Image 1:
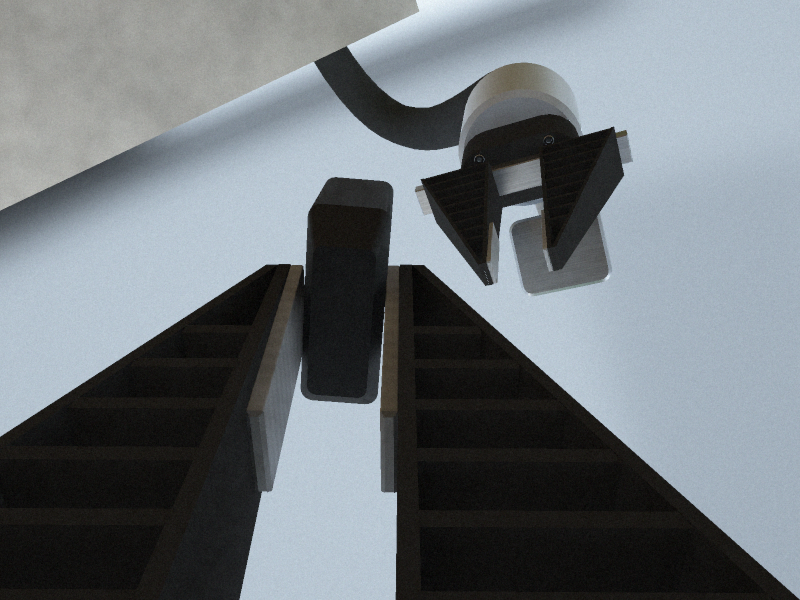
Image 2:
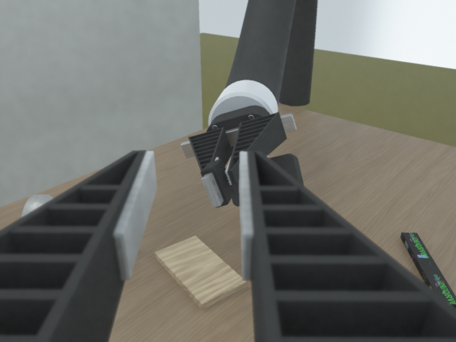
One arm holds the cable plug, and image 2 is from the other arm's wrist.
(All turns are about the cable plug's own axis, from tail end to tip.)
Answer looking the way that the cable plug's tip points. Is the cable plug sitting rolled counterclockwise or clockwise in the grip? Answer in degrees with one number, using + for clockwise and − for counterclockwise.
4
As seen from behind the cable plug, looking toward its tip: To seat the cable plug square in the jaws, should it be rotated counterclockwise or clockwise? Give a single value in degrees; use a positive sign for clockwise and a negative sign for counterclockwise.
-4
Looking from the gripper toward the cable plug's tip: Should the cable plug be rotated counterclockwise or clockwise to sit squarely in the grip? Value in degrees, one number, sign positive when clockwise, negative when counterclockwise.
-4
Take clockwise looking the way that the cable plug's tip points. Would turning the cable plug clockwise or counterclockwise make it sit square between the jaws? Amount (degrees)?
4 degrees counterclockwise
